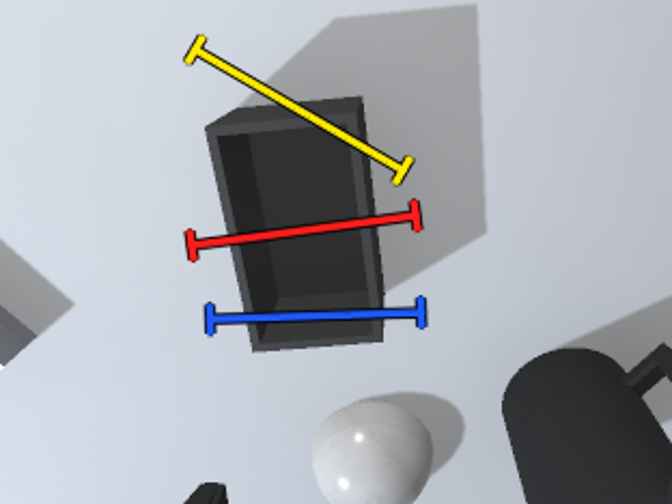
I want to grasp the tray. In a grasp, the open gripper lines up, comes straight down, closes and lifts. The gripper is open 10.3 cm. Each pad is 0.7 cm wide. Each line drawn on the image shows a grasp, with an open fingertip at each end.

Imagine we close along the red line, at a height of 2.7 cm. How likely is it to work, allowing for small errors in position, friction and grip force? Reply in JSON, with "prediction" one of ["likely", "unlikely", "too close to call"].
{"prediction": "likely"}
